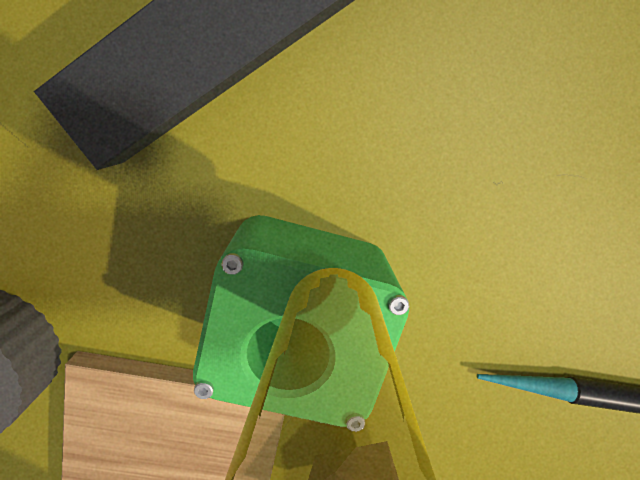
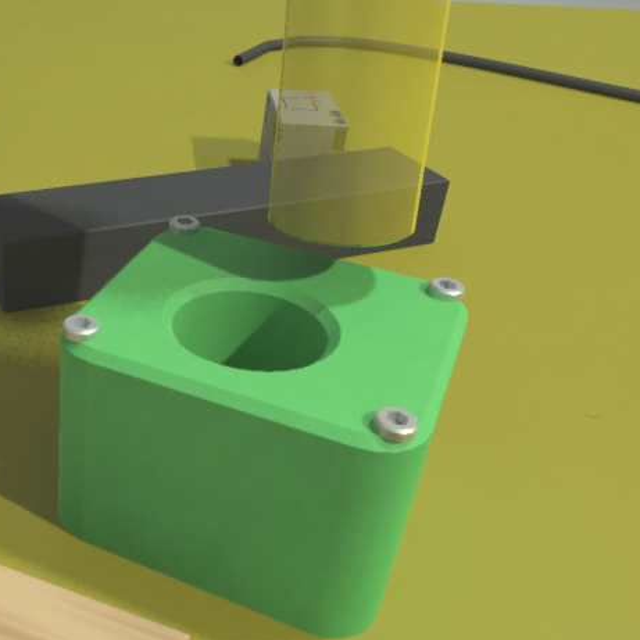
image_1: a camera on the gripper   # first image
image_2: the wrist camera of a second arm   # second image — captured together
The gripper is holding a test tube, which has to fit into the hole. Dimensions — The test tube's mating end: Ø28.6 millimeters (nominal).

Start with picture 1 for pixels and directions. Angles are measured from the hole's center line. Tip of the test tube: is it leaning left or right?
Right.
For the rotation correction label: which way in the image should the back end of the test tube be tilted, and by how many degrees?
Right, 3°
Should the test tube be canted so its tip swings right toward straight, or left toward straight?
Left
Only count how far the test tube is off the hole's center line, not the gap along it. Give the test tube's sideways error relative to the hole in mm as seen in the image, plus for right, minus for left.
+14.8 mm
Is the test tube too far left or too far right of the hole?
right
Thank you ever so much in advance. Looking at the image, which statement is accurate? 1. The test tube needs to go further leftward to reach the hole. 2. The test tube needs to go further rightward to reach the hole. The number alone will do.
1
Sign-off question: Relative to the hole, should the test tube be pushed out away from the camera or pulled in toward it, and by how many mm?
Out away from the camera, 23.7 mm
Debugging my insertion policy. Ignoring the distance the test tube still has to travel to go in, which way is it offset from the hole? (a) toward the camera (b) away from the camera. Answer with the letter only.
a
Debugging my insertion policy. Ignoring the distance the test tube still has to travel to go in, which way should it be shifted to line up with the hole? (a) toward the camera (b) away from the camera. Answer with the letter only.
b
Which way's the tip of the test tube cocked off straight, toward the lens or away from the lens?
Away
